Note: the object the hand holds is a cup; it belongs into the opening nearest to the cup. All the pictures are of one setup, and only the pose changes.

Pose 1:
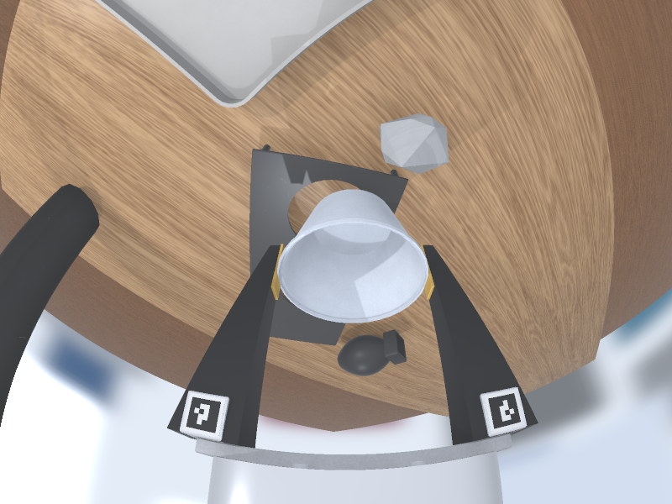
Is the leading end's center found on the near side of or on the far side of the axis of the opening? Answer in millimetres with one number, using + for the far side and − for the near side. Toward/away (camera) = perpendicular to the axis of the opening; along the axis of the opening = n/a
-9.2
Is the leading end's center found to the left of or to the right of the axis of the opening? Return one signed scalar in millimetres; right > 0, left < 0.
14.0
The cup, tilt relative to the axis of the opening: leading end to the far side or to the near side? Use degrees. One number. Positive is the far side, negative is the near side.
0
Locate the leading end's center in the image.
(352,225)
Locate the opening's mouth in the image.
(331,218)

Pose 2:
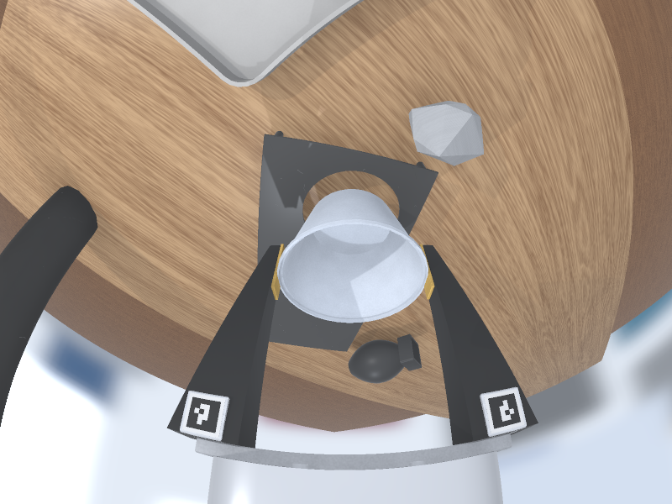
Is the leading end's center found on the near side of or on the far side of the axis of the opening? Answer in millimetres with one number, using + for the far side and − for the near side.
4.7
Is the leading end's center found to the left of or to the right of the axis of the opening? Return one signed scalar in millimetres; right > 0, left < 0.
-0.2
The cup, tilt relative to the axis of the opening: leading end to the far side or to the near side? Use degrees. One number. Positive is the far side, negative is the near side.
-1
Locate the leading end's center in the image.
(351,224)
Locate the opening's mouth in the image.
(351,214)

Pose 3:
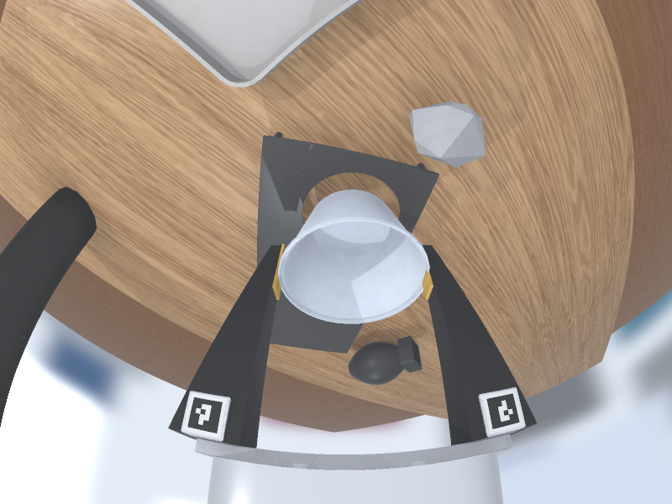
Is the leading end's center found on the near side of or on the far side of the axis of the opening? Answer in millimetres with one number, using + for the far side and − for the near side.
5.5
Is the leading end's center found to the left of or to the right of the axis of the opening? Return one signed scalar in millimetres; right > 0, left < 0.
-0.3
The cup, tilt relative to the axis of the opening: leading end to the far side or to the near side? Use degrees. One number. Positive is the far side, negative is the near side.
1
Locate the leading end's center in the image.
(351,225)
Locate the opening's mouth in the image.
(351,216)

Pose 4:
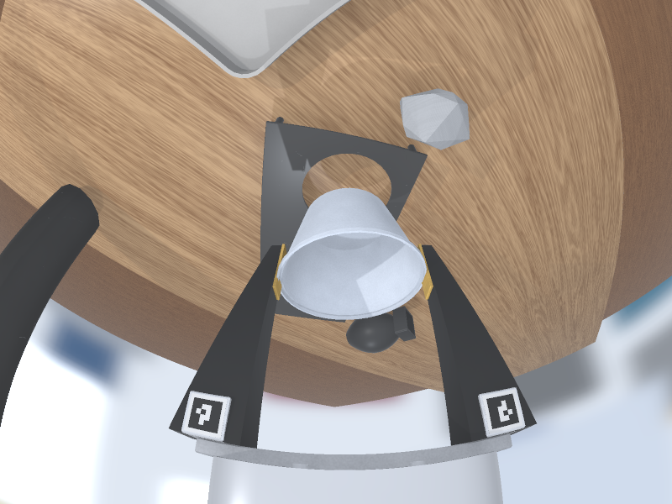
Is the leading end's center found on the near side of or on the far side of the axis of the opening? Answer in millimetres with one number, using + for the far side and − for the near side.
3.6
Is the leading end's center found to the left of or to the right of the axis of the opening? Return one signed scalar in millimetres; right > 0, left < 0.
-0.3
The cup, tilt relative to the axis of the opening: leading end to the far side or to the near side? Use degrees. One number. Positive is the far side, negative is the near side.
0
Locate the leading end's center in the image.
(347,222)
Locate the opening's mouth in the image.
(346,193)

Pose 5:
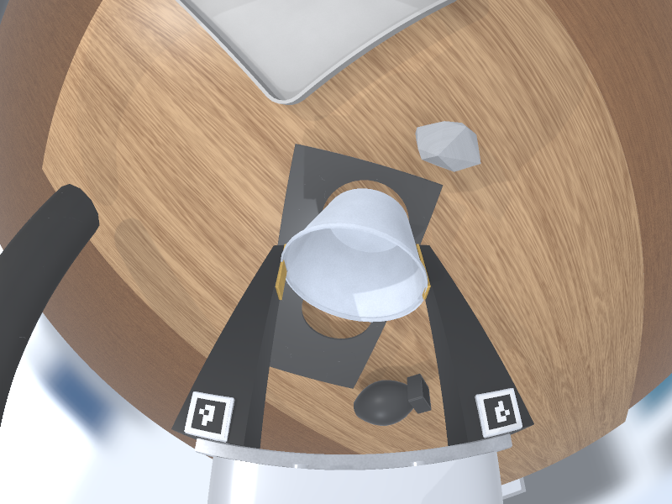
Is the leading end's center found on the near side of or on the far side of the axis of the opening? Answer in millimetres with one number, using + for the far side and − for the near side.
-6.9
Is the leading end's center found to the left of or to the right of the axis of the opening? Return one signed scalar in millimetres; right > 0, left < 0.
1.4
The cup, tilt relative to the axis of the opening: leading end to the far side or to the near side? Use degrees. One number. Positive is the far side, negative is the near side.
-21
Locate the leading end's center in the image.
(367,223)
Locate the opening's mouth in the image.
(364,223)

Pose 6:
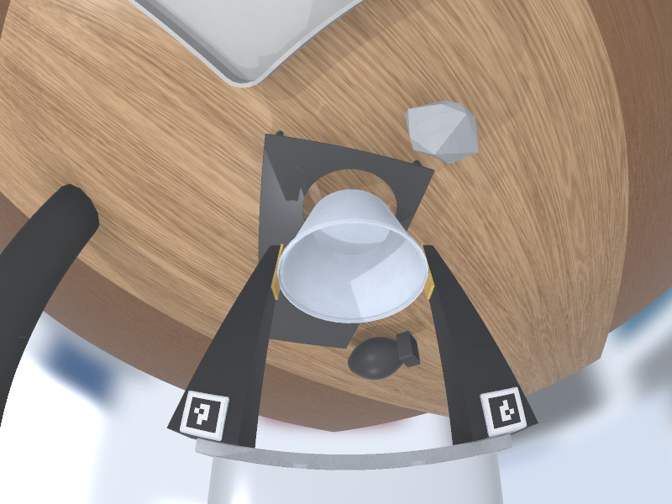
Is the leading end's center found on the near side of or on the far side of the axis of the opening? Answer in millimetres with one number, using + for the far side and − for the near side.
3.8
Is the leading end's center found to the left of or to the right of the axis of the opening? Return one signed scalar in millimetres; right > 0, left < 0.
0.3
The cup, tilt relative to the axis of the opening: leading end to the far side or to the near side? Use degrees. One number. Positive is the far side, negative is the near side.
0
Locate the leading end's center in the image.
(350,225)
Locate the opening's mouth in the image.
(349,212)

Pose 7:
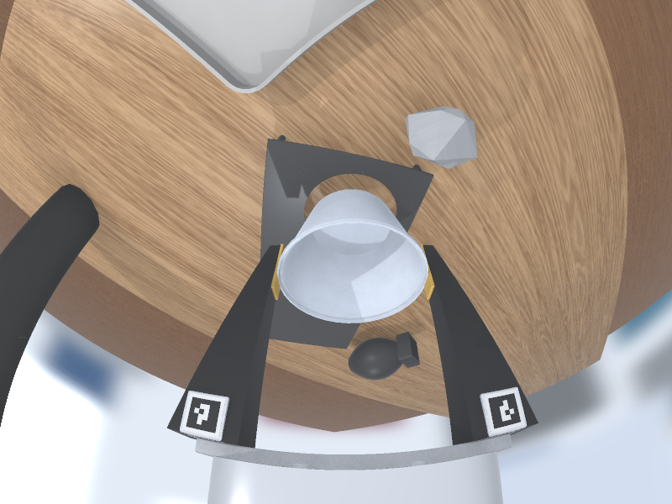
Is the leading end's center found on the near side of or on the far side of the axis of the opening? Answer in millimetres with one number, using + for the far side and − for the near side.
0.0
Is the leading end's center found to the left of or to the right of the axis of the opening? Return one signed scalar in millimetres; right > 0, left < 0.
0.0
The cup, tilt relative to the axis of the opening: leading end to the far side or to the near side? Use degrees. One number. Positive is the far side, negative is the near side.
0
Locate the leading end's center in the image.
(350,225)
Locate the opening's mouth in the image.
(350,215)

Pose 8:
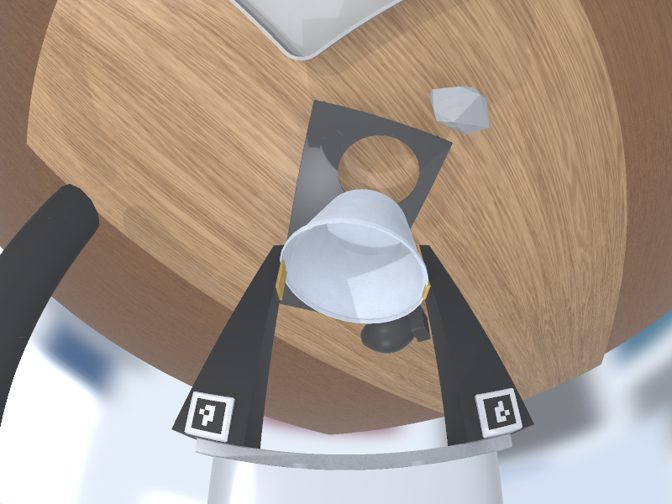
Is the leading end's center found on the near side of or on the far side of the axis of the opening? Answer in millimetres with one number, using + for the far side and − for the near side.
11.4
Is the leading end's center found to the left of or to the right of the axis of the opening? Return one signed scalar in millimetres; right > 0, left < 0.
-12.0
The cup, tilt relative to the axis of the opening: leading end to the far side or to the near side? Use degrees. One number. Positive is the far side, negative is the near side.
-1
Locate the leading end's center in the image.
(365,225)
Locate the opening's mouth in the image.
(379,174)
